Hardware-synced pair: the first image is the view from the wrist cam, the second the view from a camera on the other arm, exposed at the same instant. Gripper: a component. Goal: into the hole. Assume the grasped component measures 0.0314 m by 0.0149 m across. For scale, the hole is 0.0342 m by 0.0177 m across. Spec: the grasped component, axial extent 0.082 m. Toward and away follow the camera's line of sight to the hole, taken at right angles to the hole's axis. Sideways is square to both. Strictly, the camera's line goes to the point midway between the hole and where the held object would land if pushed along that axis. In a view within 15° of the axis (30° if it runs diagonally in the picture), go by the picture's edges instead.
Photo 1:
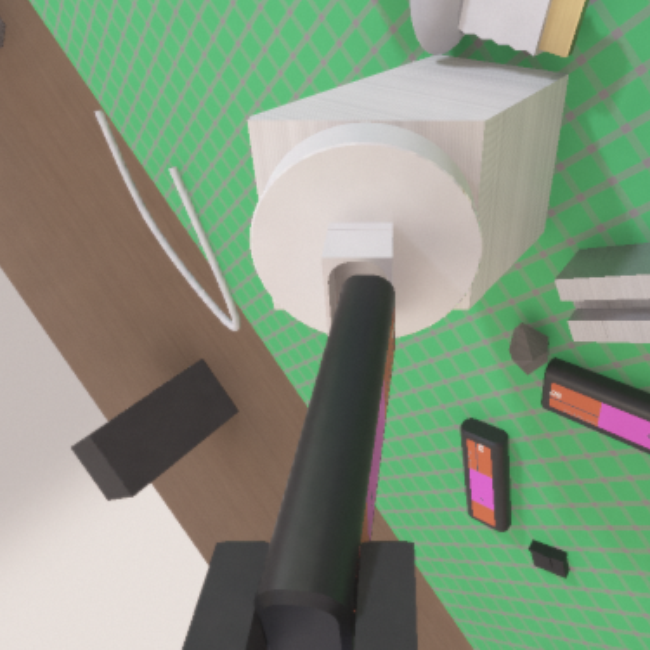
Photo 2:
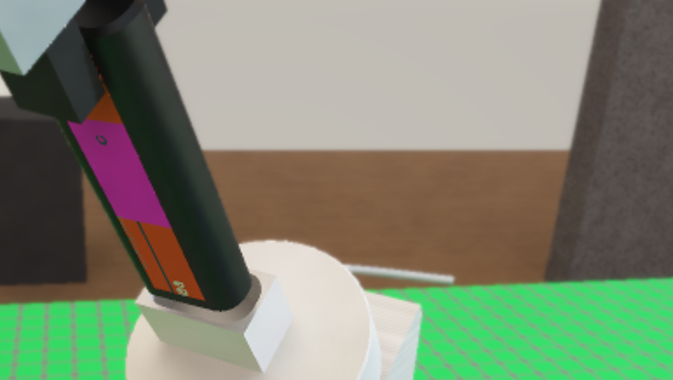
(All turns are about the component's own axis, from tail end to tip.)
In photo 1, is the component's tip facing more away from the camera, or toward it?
away
